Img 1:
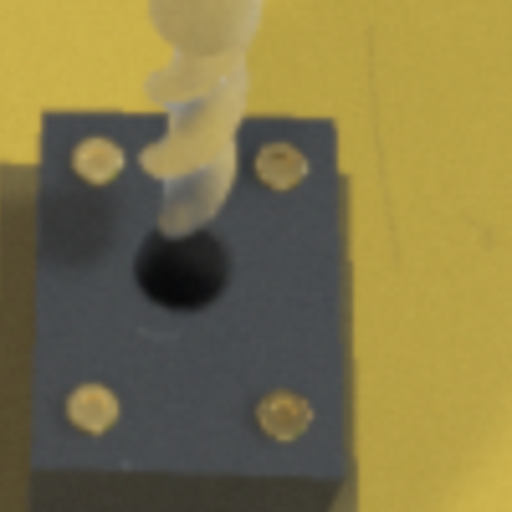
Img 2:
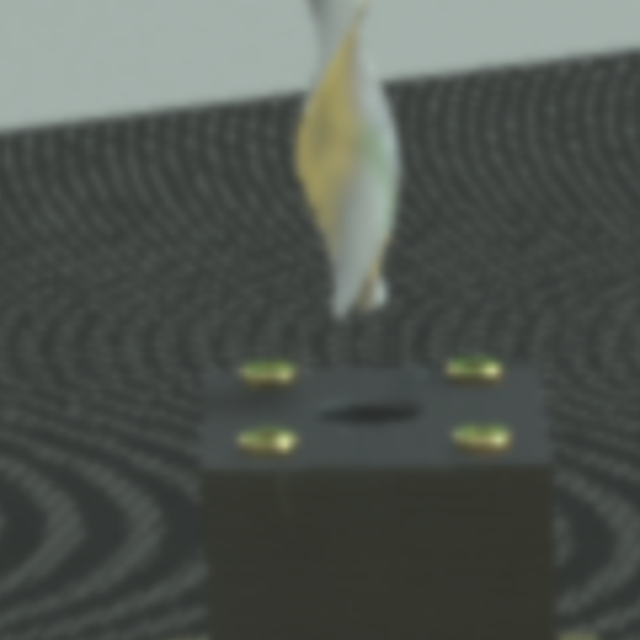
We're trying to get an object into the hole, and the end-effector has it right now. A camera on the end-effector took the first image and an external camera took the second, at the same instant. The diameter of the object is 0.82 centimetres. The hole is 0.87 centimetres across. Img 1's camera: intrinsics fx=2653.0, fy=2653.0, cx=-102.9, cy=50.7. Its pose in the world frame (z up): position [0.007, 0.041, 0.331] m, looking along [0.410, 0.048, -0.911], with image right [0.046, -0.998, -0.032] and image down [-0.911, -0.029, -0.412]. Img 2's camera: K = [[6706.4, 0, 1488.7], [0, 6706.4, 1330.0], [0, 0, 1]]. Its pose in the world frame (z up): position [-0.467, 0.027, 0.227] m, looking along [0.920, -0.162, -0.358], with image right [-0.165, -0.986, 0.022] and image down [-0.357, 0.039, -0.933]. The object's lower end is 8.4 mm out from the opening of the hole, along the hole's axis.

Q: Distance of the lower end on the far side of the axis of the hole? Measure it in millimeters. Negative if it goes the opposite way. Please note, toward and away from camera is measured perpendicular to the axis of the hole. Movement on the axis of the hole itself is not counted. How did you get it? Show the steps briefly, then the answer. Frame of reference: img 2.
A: Img 2: lower end at [358, 302], hole at [366, 409]
Img 1: lower end at [183, 198], hole at [180, 264]
Let g be the gap along the axis, d the offset away from img 2's camera, and s the offset to the right in img 2
s ≈ -0.3 mm
In img 2 it looks 8.9 mm out along the axis: 0.97 g + 0.23 d = 8.9
In img 1 it looks 6.0 mm out along the axis: 0.34 g + 0.92 d + 0.16 s = 6.0
Solving: g = 8.3 mm, d = 3.5 mm
Answer: 3.5
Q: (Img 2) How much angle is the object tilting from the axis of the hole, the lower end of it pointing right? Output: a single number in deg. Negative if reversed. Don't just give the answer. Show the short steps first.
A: Lower end at [358, 302]
20 mm back along its center line: [340, 68]
If it were straight, that would be at [349, 63]
The difference has a component of 9.0 px left
At about 12.3 px/mm, that's 9.0 / 12.3 = 0.7 mm
Its back end leans asin(0.7 / 20) = 2° that way, so its lower end points right
Answer: 2
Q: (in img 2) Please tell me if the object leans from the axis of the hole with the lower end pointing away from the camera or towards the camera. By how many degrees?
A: Away, 6°
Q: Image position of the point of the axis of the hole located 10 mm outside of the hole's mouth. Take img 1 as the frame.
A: [187, 226]
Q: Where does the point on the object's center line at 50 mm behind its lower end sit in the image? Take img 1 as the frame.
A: [203, 15]
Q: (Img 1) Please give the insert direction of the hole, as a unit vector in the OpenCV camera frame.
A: [0.03, 0.41, 0.91]
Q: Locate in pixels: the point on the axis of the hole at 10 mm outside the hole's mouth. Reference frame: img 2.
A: [361, 291]
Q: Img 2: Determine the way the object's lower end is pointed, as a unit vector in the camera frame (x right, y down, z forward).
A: [0.00, 0.89, 0.45]
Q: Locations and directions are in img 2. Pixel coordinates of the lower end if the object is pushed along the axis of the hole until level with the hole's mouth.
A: [362, 400]
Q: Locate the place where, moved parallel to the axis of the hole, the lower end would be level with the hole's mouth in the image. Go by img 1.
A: [177, 230]
